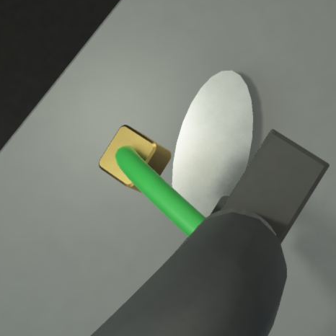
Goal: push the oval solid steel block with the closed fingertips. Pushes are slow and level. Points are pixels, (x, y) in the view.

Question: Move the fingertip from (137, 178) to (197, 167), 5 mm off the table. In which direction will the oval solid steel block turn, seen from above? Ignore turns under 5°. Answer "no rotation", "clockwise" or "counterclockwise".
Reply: counterclockwise
